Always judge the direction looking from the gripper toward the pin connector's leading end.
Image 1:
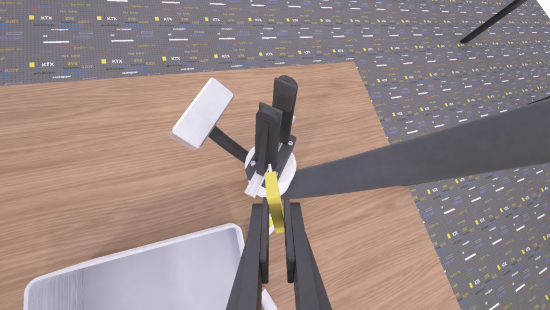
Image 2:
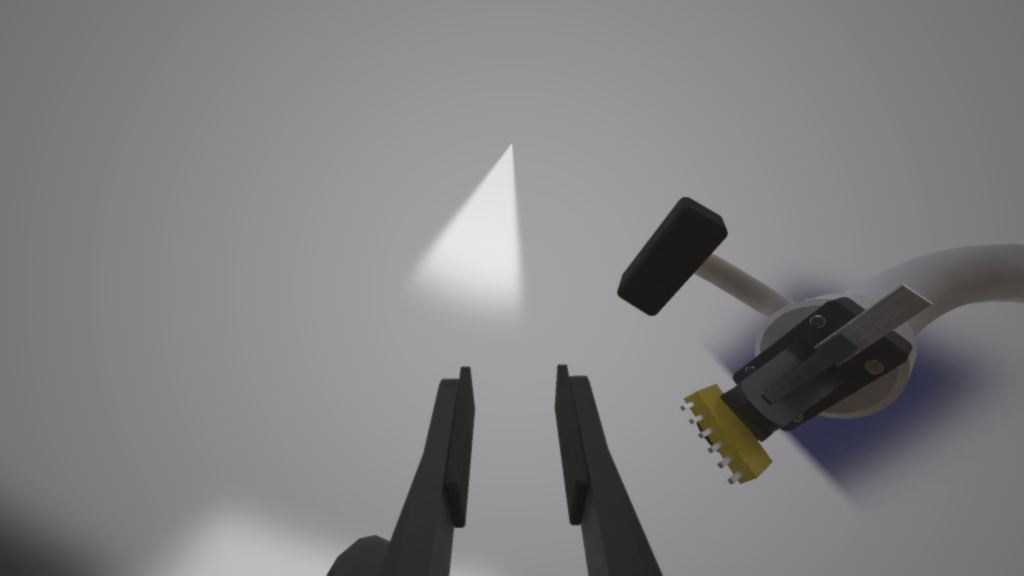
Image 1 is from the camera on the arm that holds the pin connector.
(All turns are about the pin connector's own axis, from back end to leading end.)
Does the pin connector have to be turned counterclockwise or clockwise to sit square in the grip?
Clockwise
